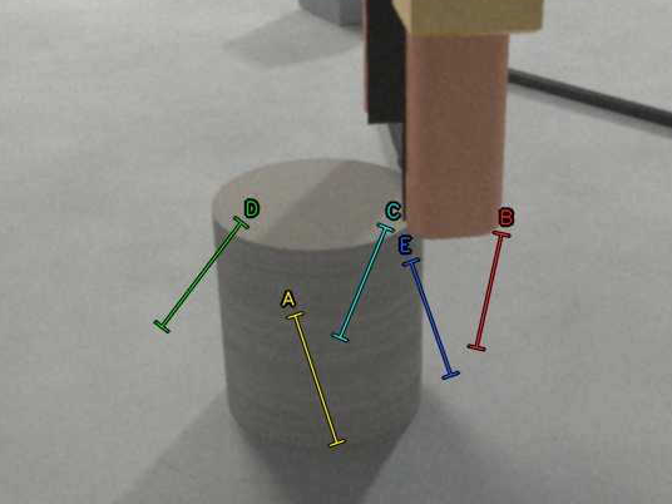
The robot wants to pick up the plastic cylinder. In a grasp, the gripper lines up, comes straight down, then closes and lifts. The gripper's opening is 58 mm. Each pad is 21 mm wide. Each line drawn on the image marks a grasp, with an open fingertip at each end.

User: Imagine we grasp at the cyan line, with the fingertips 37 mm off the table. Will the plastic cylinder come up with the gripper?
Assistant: Yes
